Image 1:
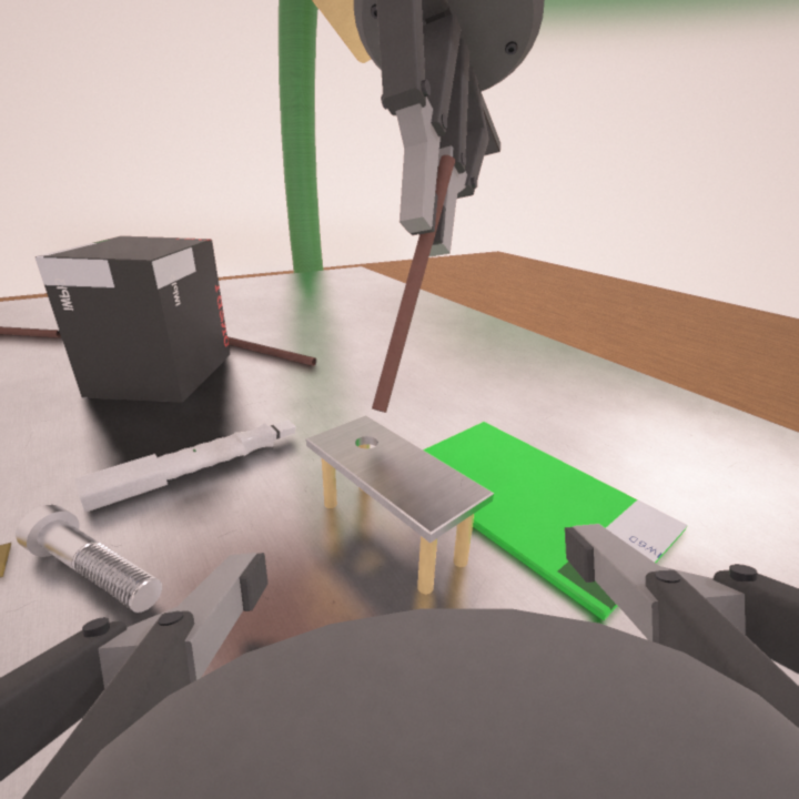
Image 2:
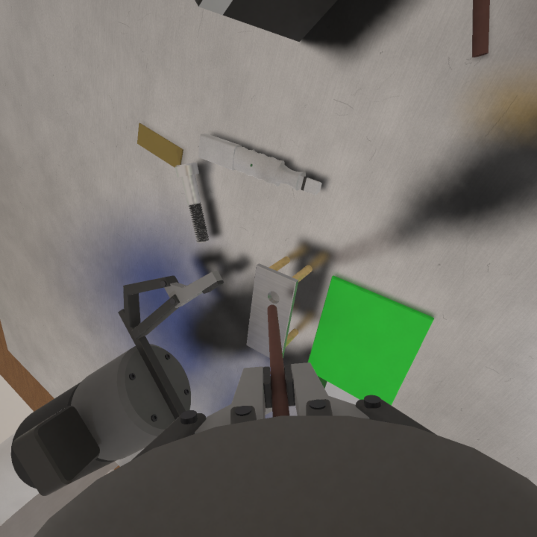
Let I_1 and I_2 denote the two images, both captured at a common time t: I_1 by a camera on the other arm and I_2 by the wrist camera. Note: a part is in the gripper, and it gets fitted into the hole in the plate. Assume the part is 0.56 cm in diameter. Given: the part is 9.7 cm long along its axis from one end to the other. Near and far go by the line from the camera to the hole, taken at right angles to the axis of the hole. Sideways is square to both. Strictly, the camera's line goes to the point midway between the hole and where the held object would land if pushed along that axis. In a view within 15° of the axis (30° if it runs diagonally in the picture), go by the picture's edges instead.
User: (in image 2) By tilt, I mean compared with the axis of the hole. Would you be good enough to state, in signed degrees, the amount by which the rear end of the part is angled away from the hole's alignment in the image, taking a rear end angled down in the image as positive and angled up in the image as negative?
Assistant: +18°
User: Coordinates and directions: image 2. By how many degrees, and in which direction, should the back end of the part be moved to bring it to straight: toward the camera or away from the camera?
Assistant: 30°, away from the camera
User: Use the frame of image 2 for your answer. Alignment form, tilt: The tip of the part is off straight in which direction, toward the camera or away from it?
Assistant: The tip is off straight by 30° away from the camera.
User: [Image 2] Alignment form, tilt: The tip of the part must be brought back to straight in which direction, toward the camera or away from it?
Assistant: The tip must be brought back 30° toward the camera.
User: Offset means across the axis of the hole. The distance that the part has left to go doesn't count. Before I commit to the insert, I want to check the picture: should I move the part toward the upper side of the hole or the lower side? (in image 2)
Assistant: Move it toward the upper side in the picture.
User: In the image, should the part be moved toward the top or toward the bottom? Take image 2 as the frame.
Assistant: Top
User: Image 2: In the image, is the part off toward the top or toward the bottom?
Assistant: Bottom
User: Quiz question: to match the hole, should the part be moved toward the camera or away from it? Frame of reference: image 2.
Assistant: Away from it
